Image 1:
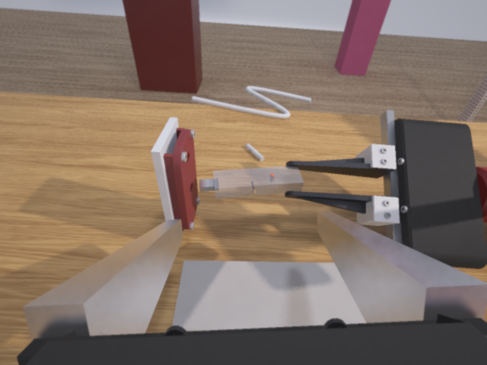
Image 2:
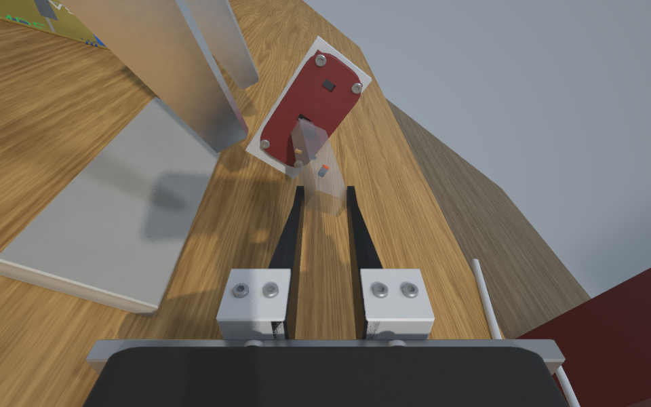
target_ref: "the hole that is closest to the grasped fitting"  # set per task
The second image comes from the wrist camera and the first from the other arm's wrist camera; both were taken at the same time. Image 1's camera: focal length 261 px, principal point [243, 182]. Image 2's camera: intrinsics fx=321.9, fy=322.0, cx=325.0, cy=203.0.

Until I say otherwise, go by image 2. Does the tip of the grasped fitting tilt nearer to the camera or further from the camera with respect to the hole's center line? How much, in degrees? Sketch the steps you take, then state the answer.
Tip at [306, 123]
50 mm back along its center line: [319, 174]
If it were straight, that would be at [301, 165]
The difference has a component of 7.6 px further from the camera
At about 1.84 px/mm, that's 7.6 / 1.84 = 4.1 mm
Its back end leans asin(4.1 / 50) = 5° that way, so its tip points nearer to the camera
Final answer: 5° nearer

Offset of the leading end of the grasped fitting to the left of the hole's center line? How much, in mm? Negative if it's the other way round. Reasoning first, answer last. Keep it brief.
Tip at [306, 123], hole at [303, 120]
Gap along the axis ≈ 5.6 mm
Pushed straight in, it lands at [306, 119]
Its miss has a component of 2.7 px to the right
Scale that way ≈ 1.66 px/mm
Offset = 2.7 / 1.66 = 1.6 mm
Final answer: -1.6

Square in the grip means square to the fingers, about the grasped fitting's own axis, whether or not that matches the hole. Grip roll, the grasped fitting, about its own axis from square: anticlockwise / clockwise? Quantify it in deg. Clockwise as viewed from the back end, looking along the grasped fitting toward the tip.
31° clockwise

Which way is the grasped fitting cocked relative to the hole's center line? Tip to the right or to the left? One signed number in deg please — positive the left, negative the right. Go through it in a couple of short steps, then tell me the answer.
Tip at [306, 123]
50 mm back along its center line: [319, 174]
If it were straight, that would be at [301, 165]
The difference has a component of 19.5 px to the right
At about 2.12 px/mm, that's 19.5 / 2.12 = 9.2 mm
Its back end leans asin(9.2 / 50) = 11° that way, so its tip points to the left
Final answer: +11
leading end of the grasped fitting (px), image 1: [199, 185]
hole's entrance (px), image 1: [191, 187]
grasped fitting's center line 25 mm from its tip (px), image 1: [235, 183]
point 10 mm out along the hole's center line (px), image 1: [205, 188]
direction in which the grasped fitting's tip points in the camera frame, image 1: [-0.99, 0.07, -0.15]
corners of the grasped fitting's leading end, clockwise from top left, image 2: [302, 117], [313, 122], [309, 128], [298, 123]
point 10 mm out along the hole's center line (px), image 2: [302, 127]
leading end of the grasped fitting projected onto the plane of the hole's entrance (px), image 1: [191, 185]
